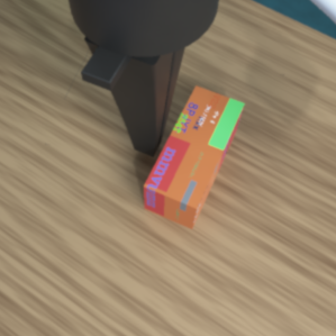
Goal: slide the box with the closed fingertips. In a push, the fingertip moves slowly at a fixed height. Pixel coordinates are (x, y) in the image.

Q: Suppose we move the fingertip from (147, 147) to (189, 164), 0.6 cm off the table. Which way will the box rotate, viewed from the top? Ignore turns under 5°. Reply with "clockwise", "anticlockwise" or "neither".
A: neither
